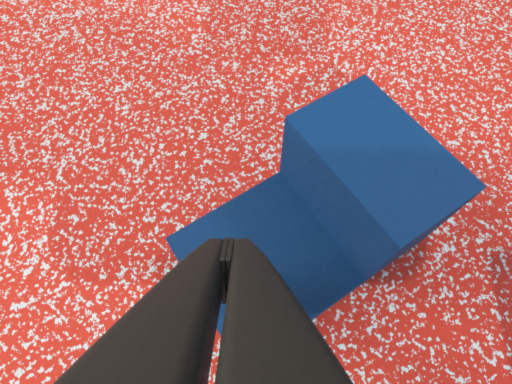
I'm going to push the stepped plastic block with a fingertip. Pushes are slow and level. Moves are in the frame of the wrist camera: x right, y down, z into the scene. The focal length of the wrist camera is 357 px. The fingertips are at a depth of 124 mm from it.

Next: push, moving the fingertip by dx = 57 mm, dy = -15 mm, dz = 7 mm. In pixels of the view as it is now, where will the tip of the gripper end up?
(385, 213)

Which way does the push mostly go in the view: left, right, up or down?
right

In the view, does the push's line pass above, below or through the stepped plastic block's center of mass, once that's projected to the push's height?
Below it

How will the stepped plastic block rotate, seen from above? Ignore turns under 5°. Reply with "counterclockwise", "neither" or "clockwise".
counterclockwise

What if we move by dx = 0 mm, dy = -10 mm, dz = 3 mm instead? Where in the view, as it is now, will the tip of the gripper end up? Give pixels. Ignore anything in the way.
(230, 229)

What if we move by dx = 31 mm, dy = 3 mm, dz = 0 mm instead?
(319, 267)

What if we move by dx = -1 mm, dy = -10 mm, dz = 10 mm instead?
(230, 226)
